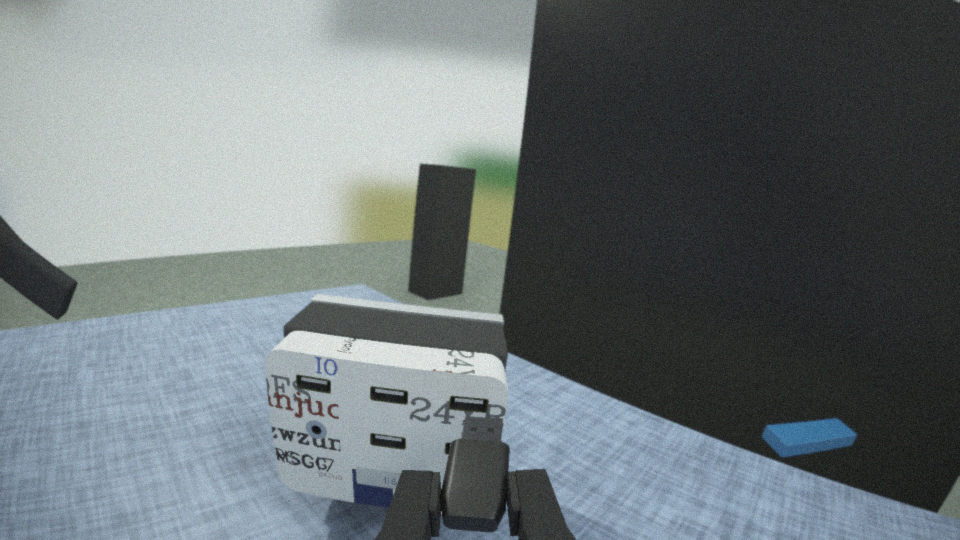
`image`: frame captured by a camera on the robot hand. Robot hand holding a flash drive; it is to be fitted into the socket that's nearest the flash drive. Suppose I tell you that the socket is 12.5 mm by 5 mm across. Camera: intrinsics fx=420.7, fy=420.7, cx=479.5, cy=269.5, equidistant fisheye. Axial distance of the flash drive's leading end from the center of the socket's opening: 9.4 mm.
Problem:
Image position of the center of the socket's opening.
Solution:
(468, 404)
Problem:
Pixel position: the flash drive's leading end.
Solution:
(484, 421)
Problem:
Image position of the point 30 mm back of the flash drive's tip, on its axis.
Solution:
(473, 497)
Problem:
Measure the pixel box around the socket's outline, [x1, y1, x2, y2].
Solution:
[449, 396, 487, 412]
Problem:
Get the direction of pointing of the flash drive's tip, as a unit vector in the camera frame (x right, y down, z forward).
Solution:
[0.10, -0.43, 0.90]
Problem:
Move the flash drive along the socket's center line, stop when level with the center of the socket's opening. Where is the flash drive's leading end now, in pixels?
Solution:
(483, 406)
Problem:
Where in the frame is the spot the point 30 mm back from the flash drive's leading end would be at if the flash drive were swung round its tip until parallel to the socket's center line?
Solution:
(487, 483)
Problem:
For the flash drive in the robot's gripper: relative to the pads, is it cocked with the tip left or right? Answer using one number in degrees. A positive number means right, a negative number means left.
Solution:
7
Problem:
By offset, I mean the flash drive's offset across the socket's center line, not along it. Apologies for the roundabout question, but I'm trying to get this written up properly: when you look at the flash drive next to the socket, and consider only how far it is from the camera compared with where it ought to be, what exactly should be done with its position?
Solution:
Move it closer to the camera
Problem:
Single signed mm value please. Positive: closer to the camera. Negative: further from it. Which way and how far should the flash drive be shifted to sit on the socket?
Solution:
1
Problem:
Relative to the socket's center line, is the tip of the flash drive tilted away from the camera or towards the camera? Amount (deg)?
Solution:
towards, 12°
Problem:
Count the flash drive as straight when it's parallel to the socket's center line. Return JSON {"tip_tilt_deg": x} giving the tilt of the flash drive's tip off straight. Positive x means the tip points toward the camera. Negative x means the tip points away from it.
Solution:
{"tip_tilt_deg": 12}
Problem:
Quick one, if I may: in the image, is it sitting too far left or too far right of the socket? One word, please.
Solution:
right
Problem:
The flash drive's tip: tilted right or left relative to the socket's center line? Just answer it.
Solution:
right
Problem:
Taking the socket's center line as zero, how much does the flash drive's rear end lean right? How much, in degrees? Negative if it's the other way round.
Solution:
-7
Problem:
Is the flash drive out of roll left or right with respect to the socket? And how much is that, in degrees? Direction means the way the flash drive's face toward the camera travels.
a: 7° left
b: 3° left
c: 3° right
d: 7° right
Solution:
a
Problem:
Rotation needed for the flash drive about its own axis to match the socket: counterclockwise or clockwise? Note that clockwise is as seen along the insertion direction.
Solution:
clockwise
